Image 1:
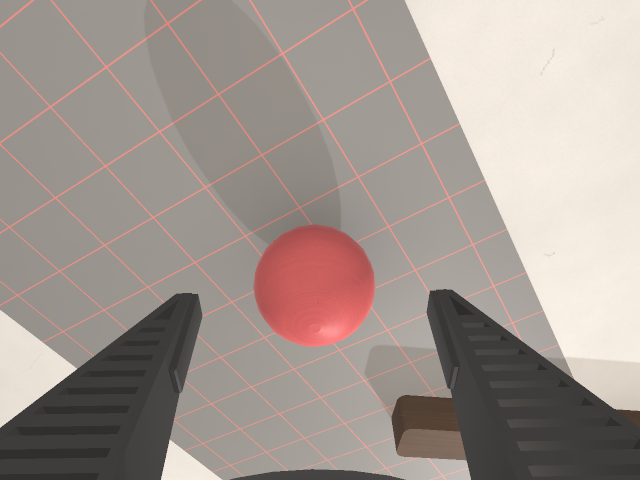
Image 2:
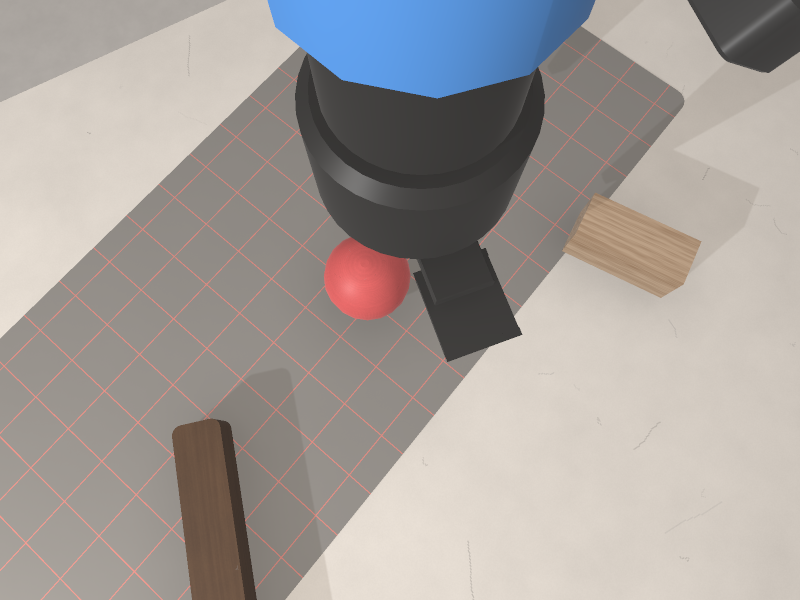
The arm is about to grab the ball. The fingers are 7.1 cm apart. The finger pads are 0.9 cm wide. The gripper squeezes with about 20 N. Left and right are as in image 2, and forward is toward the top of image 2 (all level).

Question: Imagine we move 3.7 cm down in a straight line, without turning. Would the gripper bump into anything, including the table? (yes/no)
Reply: no
